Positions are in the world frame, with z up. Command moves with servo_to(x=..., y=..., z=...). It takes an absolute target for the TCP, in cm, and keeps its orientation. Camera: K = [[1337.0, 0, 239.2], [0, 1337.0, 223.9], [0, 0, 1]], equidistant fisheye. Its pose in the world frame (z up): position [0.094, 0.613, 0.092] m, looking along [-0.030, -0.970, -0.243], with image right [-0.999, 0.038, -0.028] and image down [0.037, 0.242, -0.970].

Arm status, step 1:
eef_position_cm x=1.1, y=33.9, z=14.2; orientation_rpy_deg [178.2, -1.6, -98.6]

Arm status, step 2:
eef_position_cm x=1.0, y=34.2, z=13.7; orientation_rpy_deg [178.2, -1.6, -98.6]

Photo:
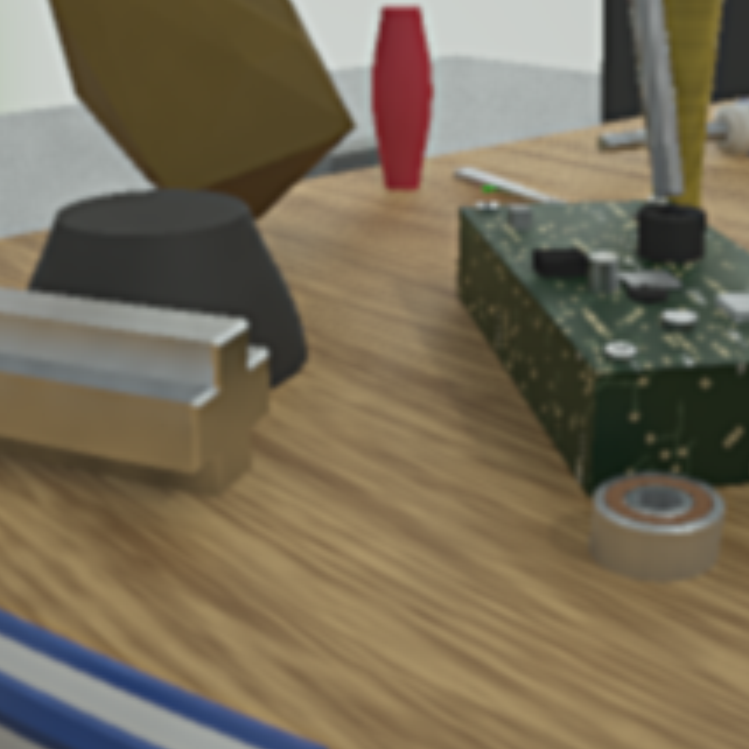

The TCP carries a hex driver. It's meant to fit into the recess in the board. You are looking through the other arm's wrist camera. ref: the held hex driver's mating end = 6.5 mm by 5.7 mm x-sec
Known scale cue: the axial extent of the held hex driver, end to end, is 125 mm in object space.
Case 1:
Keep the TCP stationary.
servo_to(x=1.0, y=34.2, z=13.7)
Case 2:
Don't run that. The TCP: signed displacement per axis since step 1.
x=-0.1, y=0.3, z=-0.5
